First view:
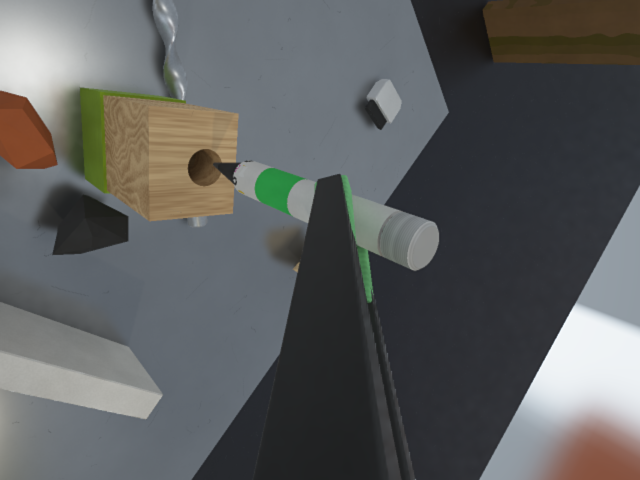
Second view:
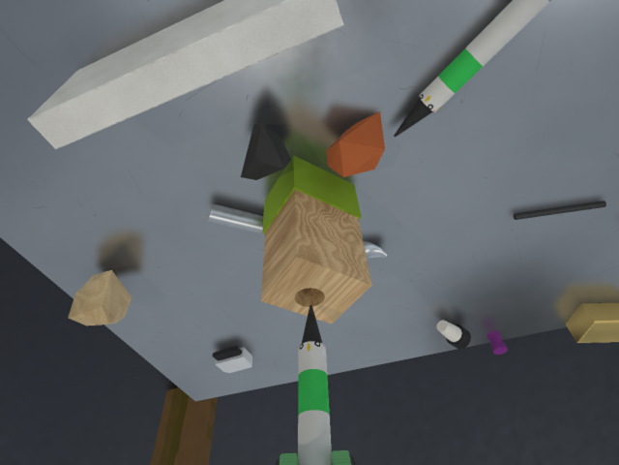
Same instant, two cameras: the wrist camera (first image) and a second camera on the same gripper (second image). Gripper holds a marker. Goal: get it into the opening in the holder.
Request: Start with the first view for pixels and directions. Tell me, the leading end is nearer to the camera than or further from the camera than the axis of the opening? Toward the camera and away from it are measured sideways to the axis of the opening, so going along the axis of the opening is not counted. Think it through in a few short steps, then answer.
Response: The first view: leading end at [214, 164], opening at [205, 167]
The second view: leading end at [311, 305], opening at [309, 297]
Let g be the gap along the axis, d the offset away from the first view's camera, and s the offset downward in the first view
s ≈ -2.8 mm
In the first view it looks 2.8 mm out along the axis: 0.49 g + 0.87 d + 0.01 s = 2.8
In the second view it looks 4.3 mm out along the axis: 0.79 g + 0.38 d - 0.49 s = 4.3
Solving: g = 2.9 mm, d = 1.6 mm
So: Further

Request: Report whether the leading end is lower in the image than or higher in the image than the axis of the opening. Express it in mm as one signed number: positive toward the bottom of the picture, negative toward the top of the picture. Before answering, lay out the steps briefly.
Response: Leading end at [214, 164], opening at [205, 167]
Gap along the axis ≈ 2.9 mm
Pushed straight in, it lands at [210, 162]
Its miss has a component of 6.5 px toward the top of the picture
Scale that way ≈ 2.34 px/mm
Offset = 6.5 / 2.34 = 2.8 mm
So: -2.8

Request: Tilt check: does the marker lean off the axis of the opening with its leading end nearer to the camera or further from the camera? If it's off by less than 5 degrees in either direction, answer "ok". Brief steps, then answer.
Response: Leading end at [214, 164]
50 mm back along its center line: [288, 193]
If it were straight, that would be at [286, 191]
The difference has a component of 2.5 px further from the camera
At about 2.22 px/mm, that's 2.5 / 2.22 = 1.1 mm
Its back end leans asin(1.1 / 50) = 1° that way, so its leading end points nearer to the camera
So: ok

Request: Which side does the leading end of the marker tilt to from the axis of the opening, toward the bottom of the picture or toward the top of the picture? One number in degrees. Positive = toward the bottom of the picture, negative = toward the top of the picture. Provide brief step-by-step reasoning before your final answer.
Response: Leading end at [214, 164]
50 mm back along its center line: [288, 193]
If it were straight, that would be at [286, 191]
The difference has a component of 1.0 px toward the bottom of the picture
At about 2.91 px/mm, that's 1.0 / 2.91 = 0.3 mm
Its back end leans asin(0.3 / 50) = 0° that way
So: 0
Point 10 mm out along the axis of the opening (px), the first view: [217, 172]
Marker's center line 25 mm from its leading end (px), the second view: [312, 347]
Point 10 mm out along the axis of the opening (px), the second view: [310, 313]
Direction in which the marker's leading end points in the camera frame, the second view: [-0.02, -0.68, 0.73]
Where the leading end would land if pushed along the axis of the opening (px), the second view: [310, 301]
